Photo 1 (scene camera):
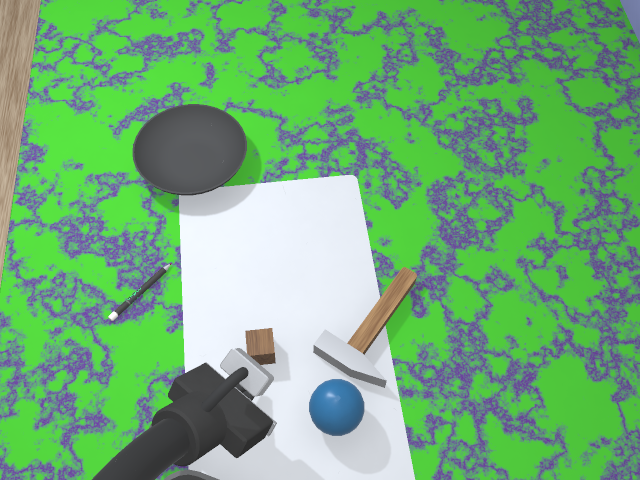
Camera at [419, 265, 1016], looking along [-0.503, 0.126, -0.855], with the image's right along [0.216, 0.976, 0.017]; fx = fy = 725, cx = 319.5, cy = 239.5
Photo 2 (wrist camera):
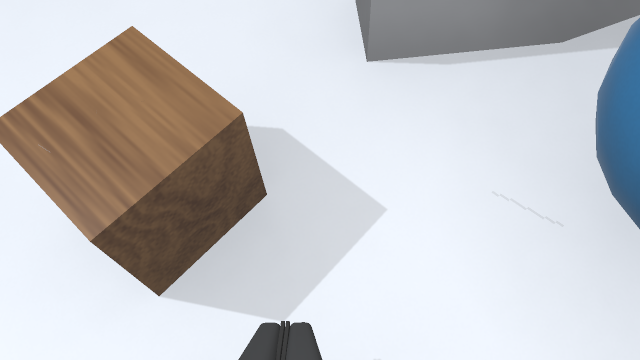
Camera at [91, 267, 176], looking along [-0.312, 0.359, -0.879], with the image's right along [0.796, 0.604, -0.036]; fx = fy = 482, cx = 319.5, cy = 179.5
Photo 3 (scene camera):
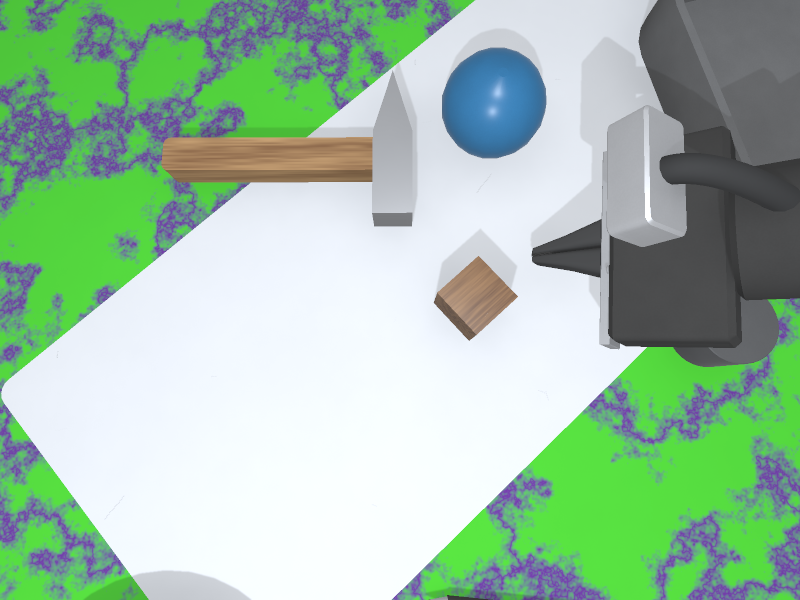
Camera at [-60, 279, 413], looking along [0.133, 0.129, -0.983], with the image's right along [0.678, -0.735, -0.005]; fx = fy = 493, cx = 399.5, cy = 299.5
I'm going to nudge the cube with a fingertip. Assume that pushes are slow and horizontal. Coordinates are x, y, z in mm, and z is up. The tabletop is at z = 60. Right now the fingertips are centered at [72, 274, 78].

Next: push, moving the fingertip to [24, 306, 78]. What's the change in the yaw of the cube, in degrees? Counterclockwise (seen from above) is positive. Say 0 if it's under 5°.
30
